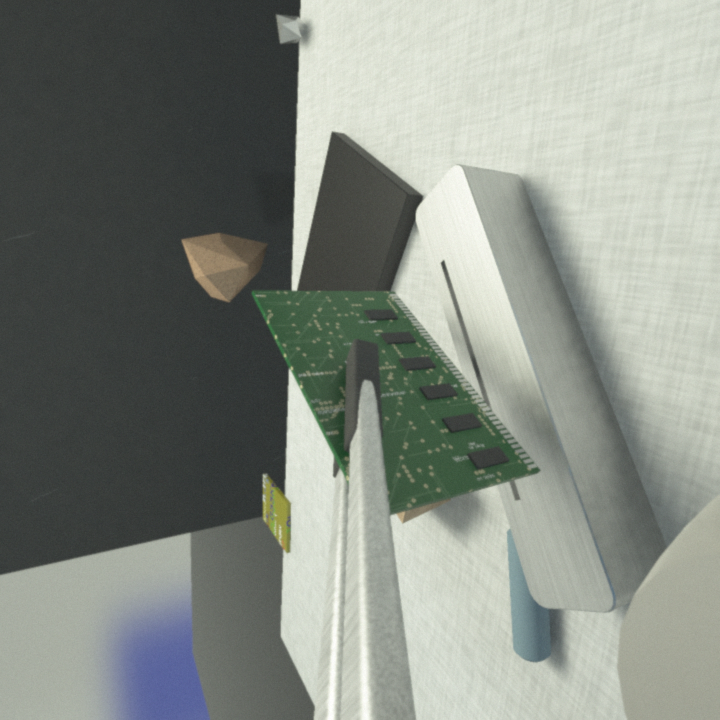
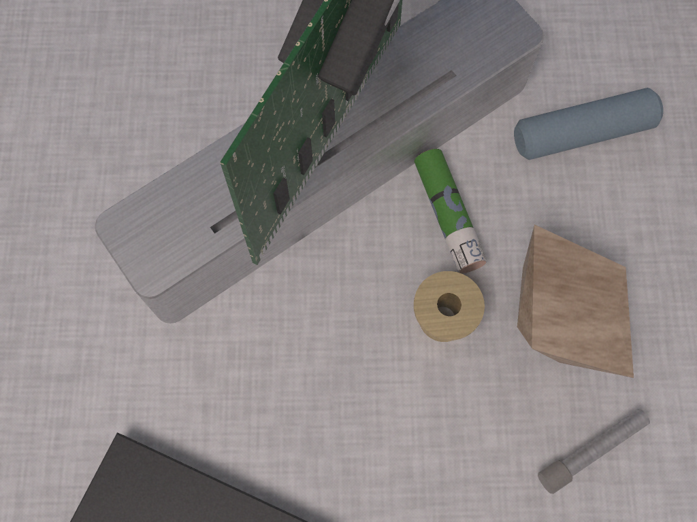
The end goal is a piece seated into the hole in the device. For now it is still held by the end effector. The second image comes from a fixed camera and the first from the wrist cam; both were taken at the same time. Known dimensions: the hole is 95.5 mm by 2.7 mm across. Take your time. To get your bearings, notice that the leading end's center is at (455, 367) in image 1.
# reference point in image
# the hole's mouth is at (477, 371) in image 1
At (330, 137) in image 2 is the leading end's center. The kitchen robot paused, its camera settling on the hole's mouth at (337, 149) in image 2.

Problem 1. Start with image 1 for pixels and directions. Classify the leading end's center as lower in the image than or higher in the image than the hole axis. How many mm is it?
higher, 2.1 mm

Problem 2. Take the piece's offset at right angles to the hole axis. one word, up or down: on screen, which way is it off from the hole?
up

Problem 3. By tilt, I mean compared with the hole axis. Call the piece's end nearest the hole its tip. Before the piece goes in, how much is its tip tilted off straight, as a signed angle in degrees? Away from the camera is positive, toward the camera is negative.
+3°

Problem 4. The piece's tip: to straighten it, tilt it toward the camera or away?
Toward, by 3°.

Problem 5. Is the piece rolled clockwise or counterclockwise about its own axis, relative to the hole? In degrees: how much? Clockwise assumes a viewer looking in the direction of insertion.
counterclockwise, 27°
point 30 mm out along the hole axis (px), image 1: (411, 377)
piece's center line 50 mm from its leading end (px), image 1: (336, 379)
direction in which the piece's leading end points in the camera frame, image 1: [0.85, -0.07, 0.52]
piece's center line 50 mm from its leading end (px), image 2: (325, 39)
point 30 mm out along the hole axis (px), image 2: (336, 102)
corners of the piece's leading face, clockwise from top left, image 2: (392, 29), (397, 31), (261, 258), (256, 256)
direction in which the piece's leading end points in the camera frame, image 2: [0.01, 0.36, 0.93]
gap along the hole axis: 10.1 mm
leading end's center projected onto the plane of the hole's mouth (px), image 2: (331, 151)
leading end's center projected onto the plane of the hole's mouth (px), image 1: (476, 366)

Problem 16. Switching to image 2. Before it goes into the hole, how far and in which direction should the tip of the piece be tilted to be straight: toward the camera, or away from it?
3° away from the camera

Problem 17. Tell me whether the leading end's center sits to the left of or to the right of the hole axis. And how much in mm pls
left, 1.9 mm

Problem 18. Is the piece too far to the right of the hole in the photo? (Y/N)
N
